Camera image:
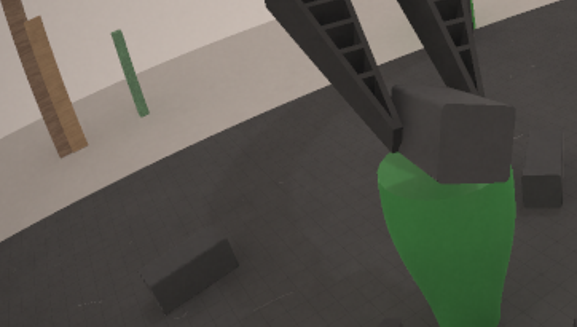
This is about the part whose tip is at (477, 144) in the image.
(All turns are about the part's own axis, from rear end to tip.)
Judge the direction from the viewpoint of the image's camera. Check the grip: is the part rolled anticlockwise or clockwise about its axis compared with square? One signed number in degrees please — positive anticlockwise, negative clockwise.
-18
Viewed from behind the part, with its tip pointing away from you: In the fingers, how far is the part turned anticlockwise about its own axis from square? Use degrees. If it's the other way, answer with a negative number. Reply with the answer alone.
18
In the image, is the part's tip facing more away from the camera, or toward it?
toward
